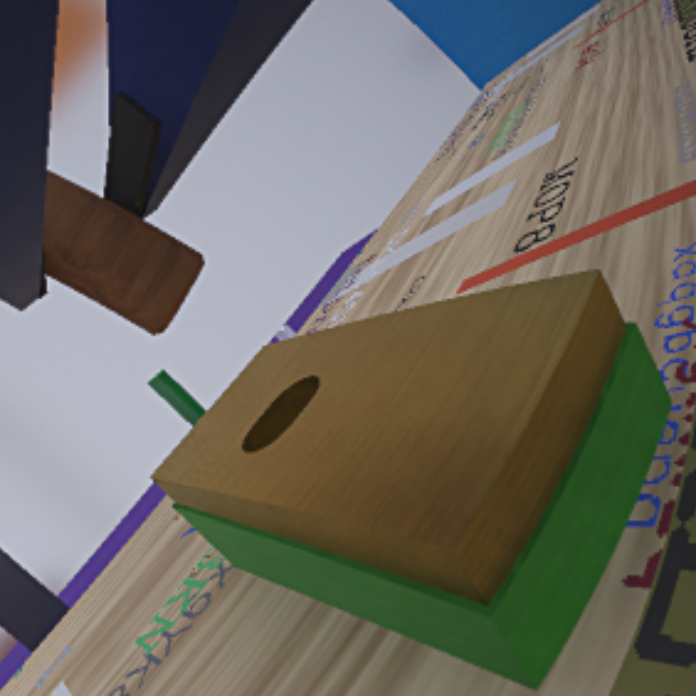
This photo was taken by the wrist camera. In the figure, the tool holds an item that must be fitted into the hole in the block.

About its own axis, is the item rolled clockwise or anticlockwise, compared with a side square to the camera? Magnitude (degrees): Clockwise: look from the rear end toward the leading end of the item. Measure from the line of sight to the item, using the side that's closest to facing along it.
21° anticlockwise
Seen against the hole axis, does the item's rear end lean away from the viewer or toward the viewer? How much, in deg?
1° away
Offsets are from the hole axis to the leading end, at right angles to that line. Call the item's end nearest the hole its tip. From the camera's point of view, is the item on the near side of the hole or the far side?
The far side.
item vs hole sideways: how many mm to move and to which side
1.5 mm, left
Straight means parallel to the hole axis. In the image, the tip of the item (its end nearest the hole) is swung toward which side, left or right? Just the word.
right
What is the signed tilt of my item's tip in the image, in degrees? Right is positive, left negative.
14°
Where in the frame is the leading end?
(183, 297)
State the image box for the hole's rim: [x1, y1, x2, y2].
[242, 375, 320, 452]
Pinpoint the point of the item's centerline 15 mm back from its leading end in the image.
(109, 254)
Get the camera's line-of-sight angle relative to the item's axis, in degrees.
86
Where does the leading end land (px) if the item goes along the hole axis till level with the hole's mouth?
(282, 403)
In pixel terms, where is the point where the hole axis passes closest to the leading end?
(179, 304)
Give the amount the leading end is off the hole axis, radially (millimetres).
3.8
